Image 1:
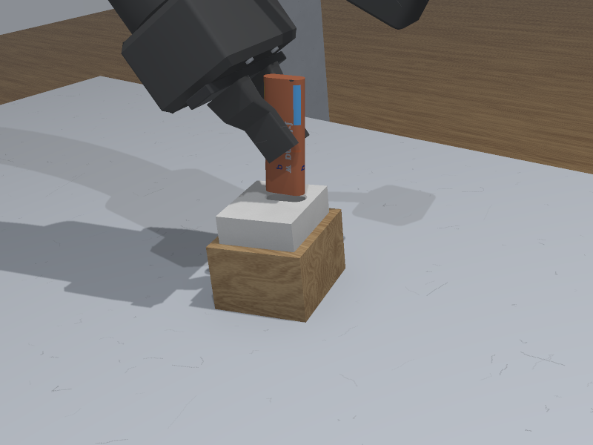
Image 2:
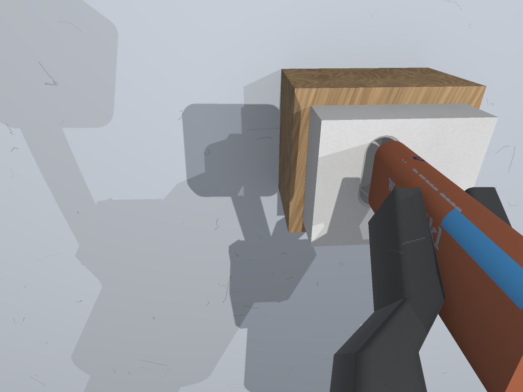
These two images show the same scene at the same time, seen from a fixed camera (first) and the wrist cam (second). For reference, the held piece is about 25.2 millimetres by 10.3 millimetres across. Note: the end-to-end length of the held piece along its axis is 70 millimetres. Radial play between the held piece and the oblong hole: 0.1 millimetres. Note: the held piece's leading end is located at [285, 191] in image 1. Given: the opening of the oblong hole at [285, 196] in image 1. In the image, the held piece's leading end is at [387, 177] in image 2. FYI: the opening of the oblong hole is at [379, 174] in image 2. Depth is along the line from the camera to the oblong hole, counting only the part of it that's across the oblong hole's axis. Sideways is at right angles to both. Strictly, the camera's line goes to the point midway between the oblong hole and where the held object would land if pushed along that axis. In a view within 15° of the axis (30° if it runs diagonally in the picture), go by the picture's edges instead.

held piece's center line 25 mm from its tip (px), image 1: [285, 152]
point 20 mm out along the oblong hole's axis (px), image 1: [282, 166]
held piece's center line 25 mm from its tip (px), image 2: [418, 213]
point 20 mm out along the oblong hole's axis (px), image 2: [404, 203]
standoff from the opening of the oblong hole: 4 mm
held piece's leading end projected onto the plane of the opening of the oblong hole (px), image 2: [382, 172]
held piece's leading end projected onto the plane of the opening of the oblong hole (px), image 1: [286, 197]

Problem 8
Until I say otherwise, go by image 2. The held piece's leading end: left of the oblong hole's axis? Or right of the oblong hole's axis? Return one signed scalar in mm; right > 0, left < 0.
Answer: 1

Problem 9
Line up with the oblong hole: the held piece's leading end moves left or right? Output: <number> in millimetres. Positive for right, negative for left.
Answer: -1

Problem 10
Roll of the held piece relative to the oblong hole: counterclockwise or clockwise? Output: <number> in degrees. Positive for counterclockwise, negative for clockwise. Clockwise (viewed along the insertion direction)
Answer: 0

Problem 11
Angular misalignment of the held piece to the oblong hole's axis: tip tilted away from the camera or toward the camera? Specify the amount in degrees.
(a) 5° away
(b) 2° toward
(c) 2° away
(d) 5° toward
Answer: a

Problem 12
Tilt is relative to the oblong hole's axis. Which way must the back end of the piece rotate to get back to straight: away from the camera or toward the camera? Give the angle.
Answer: Away from the camera, 5°
